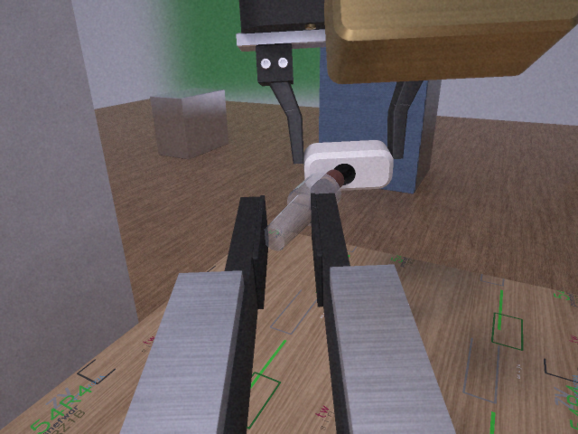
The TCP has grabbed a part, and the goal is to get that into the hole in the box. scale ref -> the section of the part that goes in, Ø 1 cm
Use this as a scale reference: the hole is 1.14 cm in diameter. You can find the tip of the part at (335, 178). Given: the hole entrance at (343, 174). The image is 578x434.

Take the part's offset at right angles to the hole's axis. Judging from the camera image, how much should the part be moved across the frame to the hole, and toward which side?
4.4 mm toward the right
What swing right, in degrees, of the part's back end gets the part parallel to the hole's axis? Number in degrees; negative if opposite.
28.5
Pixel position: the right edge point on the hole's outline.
(354, 171)
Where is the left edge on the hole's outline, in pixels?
(332, 177)
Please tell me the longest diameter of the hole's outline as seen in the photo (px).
23
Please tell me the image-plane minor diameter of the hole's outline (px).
20
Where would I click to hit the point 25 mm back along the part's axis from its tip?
(312, 200)
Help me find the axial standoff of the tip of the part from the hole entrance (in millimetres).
3.6
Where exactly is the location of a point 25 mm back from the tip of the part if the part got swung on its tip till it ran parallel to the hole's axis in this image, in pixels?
(340, 202)
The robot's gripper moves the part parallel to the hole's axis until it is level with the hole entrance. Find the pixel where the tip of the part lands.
(334, 175)
